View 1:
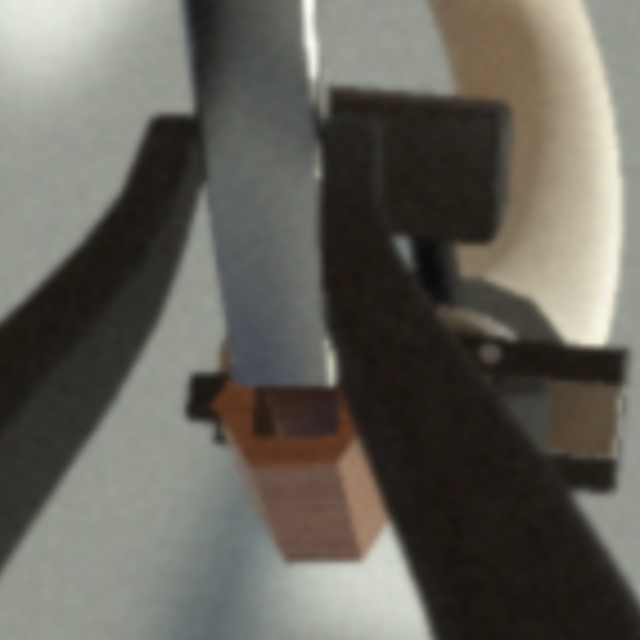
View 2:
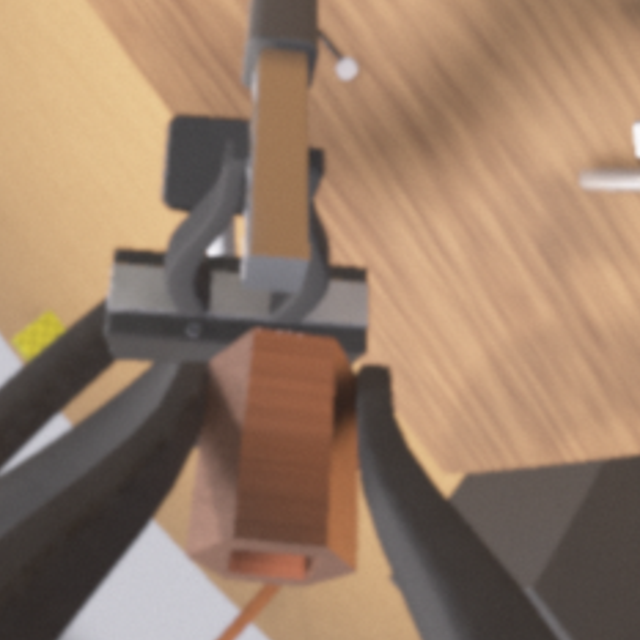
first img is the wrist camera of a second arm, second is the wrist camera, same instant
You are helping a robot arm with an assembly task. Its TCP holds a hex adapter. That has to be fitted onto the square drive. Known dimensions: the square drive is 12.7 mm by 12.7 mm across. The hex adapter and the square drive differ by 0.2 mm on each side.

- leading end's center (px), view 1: [296, 400]
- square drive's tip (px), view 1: [286, 346]
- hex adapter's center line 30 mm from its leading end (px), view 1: [322, 491]
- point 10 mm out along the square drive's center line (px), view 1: [291, 394]
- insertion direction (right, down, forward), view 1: [-0.01, -0.81, -0.59]
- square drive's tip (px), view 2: [274, 274]
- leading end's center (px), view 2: [286, 368]
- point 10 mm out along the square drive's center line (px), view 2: [273, 316]
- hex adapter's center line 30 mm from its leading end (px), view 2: [274, 532]
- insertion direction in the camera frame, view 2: [-0.04, -0.86, 0.50]
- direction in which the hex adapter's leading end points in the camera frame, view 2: [0.02, -0.81, 0.59]
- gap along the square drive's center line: 27.8 mm
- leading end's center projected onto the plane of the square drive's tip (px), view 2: [286, 239]
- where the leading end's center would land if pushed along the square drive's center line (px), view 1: [284, 275]

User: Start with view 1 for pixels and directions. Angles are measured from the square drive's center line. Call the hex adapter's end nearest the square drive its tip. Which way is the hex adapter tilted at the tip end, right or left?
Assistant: Left

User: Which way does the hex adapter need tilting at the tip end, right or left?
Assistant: Right

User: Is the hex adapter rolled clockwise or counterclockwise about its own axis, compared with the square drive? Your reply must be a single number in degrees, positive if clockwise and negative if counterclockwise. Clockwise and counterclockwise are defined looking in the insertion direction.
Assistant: -1

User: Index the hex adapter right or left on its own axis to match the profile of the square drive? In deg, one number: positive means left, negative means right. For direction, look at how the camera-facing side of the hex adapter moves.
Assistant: -1

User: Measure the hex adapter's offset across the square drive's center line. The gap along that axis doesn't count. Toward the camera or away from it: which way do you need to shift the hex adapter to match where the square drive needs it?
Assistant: Toward

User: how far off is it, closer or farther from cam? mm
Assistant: farther, 12.4 mm

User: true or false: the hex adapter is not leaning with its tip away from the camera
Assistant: true

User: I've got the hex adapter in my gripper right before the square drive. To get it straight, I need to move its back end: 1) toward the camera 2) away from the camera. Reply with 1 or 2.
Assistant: 1
